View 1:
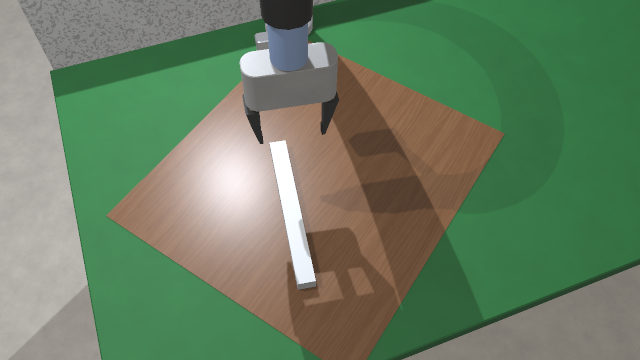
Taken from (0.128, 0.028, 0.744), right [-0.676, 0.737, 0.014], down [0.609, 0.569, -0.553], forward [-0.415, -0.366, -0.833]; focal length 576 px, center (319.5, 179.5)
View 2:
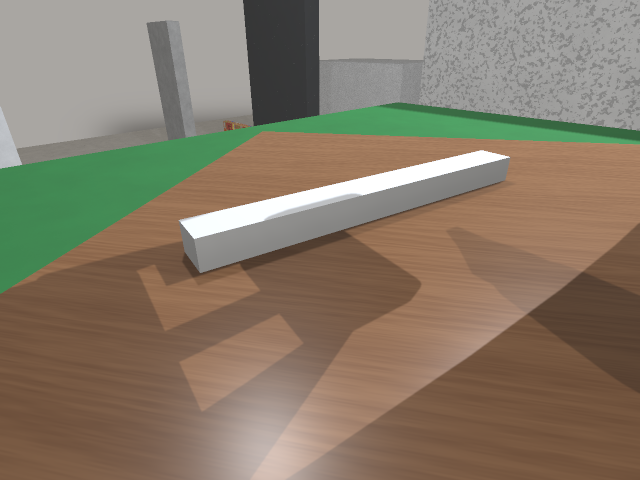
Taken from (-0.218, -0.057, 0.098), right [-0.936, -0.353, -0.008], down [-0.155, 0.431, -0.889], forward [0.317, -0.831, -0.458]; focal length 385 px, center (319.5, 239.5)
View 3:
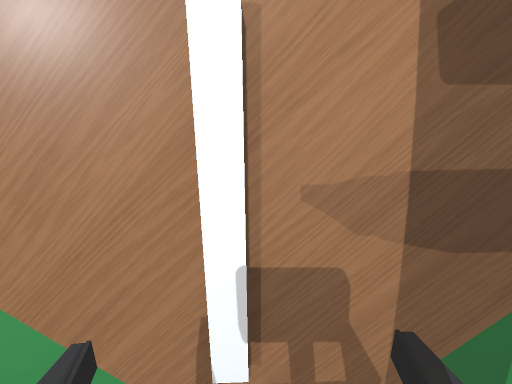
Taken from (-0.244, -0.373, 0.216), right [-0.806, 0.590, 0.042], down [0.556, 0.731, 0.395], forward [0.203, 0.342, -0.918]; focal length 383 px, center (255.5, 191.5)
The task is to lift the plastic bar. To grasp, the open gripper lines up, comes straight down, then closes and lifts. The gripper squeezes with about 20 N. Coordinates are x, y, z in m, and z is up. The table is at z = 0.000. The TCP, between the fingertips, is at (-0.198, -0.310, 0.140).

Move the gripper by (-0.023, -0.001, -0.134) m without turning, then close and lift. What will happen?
A finger hits the plastic bar on the way in.
